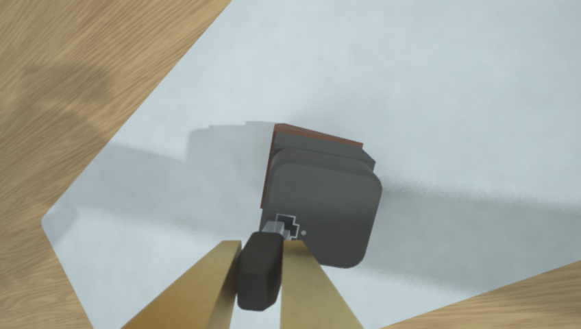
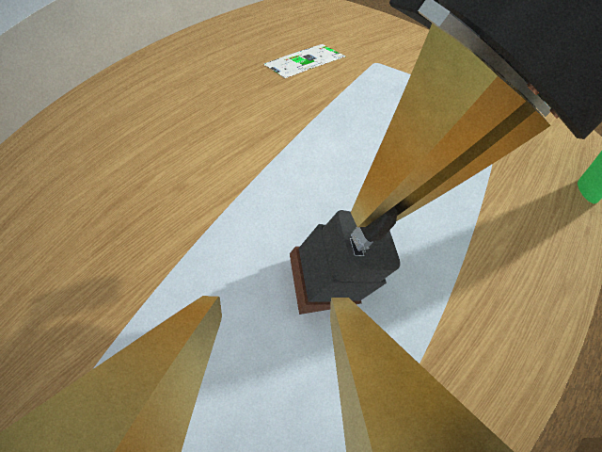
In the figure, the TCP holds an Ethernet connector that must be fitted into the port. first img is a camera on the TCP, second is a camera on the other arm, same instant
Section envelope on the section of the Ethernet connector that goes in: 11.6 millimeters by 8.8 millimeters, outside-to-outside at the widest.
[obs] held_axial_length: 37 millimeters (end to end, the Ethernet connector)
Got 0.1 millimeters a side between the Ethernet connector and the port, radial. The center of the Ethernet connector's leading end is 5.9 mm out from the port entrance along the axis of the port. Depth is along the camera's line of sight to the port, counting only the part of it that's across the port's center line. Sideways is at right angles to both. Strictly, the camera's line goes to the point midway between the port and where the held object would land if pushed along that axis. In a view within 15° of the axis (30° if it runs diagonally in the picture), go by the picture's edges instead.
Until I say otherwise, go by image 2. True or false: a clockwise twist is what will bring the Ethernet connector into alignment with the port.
True
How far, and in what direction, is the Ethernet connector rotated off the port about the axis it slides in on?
10 degrees counterclockwise
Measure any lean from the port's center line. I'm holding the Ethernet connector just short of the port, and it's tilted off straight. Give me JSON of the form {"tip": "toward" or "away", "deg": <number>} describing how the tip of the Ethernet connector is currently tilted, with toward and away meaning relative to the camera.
{"tip": "away", "deg": 7}
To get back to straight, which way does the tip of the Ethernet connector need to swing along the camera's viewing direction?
Toward the camera
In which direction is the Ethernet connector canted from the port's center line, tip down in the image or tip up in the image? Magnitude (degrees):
5° down
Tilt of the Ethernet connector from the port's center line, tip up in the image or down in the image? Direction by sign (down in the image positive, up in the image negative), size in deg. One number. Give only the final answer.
5
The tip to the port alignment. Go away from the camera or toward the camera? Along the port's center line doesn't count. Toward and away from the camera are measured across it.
away
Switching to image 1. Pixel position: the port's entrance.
(283, 229)
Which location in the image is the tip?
(275, 235)
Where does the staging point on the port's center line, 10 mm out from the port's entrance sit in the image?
(283, 240)
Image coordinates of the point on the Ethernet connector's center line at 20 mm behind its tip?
(264, 261)
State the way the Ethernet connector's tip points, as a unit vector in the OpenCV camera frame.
[0.14, -0.23, 0.96]
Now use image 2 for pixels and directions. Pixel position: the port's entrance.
(357, 247)
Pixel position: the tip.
(358, 242)
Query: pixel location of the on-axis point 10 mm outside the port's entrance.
(365, 239)
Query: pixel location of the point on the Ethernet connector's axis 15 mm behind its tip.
(369, 229)
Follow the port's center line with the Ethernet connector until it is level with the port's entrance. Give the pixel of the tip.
(353, 247)
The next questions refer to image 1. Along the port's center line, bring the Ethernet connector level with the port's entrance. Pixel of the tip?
(276, 228)
